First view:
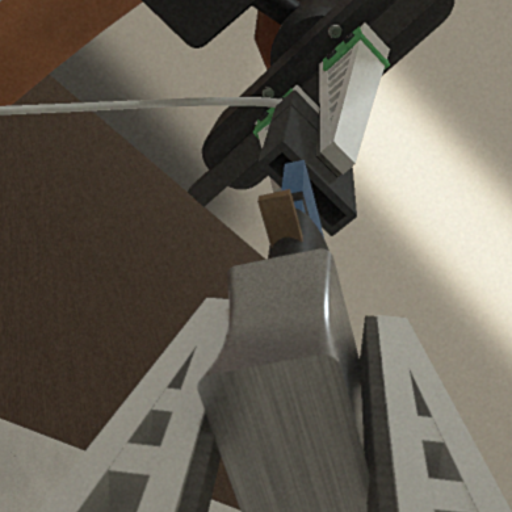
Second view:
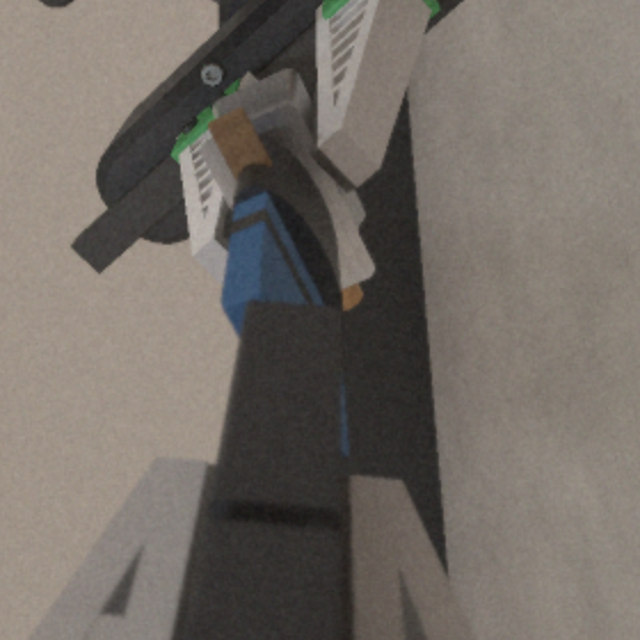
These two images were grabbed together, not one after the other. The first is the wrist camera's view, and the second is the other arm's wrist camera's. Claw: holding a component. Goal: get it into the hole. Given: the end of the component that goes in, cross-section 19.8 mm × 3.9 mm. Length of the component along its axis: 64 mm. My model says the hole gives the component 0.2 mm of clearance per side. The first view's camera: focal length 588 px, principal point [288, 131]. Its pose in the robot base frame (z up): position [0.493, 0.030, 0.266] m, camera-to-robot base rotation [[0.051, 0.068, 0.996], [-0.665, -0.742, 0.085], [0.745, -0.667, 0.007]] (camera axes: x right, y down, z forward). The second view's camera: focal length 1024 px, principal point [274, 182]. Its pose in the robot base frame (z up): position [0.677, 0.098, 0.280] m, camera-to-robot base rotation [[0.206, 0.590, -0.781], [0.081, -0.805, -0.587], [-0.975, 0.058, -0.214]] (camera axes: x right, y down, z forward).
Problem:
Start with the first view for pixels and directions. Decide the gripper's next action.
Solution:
Roll the component 29.9° counterclockwise, as seen from its back end. Then slide it straight in.

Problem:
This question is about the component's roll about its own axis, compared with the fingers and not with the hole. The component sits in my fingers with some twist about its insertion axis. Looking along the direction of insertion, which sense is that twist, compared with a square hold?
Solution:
Counterclockwise

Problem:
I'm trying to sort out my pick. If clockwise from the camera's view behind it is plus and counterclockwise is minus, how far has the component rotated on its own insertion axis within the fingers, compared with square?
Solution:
-17.8°

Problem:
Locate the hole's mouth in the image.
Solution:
[307, 190]

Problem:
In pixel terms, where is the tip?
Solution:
[306, 204]

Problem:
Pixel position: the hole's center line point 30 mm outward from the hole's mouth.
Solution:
[300, 265]

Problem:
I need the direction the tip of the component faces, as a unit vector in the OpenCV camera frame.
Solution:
[0.04, -0.30, 0.95]

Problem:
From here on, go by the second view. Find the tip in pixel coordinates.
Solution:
[286, 384]

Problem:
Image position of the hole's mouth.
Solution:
[282, 426]

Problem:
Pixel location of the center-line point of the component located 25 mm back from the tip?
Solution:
[288, 271]

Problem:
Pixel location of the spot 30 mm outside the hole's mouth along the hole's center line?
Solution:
[295, 279]

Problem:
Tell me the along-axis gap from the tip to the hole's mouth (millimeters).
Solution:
6.9

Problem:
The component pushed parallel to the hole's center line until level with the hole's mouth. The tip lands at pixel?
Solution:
[282, 426]

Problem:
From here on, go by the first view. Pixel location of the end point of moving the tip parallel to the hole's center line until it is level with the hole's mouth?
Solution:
[307, 190]
